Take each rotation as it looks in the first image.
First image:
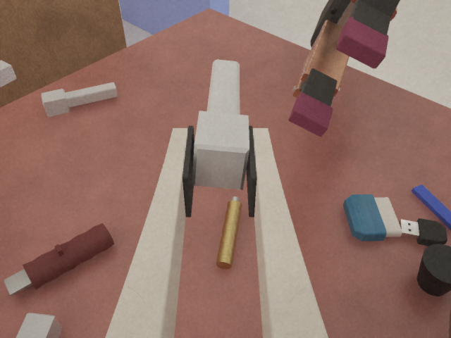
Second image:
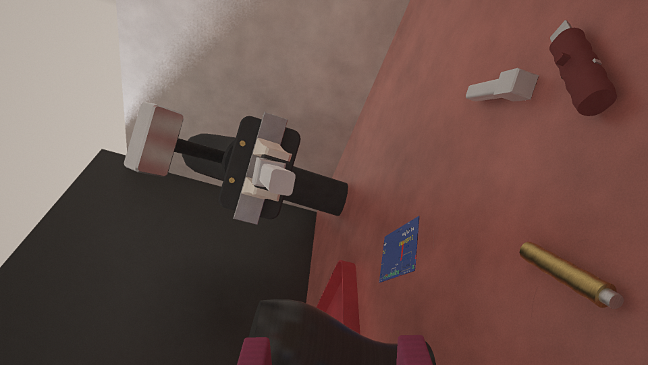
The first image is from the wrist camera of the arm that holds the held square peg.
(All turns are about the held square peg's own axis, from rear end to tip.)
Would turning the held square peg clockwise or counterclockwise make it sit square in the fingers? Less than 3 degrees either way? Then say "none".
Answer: Counterclockwise

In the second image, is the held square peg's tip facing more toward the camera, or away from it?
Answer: Toward
